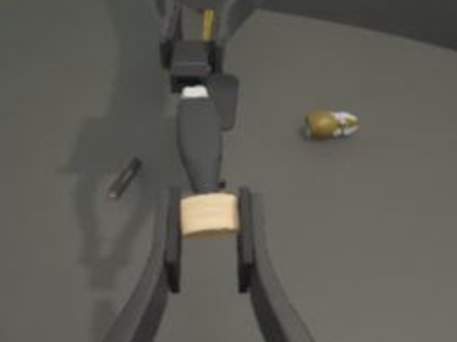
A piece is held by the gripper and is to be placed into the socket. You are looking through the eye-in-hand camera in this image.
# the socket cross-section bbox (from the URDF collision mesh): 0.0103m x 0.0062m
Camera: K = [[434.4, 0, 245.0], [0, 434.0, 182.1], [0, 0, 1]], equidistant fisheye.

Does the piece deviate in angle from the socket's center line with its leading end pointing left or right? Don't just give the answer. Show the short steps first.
Leading end at (194,93)
50 mm back along its center line: (209,215)
If it were straight, that would be at (186,215)
The difference has a component of 22.8 px right
At about 3.84 px/mm, that's 22.8 / 3.84 = 5.9 mm
Its rear end leans asin(5.9 / 50) = 7° that way, so its leading end points left
So: Left
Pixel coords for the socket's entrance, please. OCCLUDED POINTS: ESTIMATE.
(188,84)
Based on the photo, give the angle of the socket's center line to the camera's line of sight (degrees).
38
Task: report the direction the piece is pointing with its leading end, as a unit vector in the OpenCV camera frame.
[-0.16, -0.77, 0.62]
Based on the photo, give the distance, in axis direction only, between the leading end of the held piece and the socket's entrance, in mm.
5.6
